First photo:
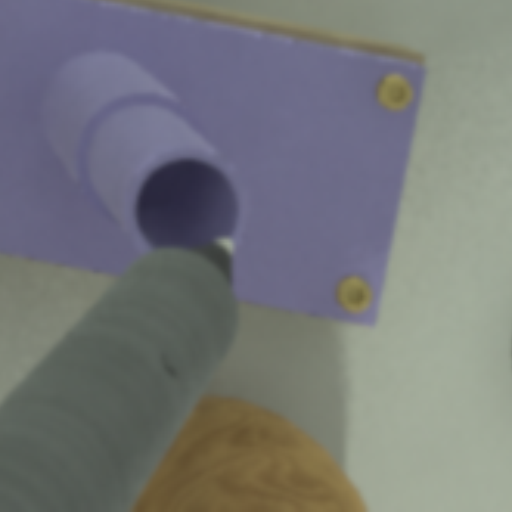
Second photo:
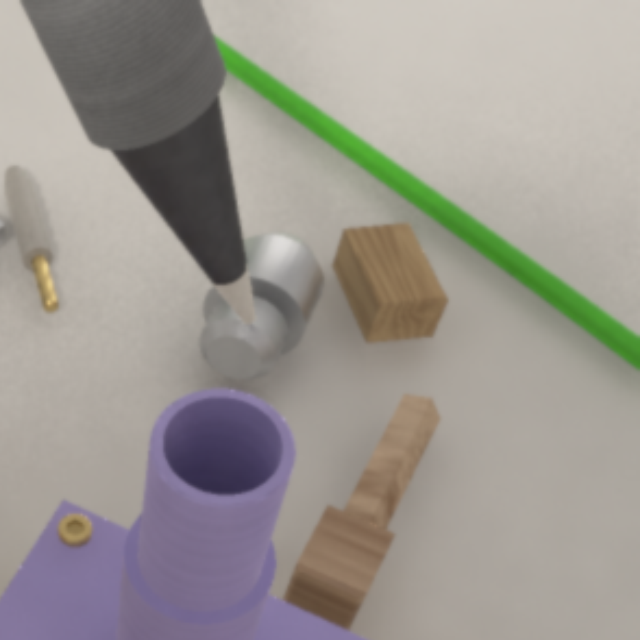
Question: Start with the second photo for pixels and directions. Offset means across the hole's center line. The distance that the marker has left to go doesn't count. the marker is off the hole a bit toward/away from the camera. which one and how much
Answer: away, 1.6 mm
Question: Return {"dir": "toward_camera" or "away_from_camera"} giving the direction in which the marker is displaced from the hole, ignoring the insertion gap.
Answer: {"dir": "away_from_camera"}
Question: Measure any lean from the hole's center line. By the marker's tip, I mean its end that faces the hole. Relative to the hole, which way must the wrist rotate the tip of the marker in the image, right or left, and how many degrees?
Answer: Left, 24.9 degrees
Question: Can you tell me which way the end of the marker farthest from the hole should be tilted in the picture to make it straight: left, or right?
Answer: Right
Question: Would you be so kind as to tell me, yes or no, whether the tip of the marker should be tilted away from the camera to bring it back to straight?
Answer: Yes
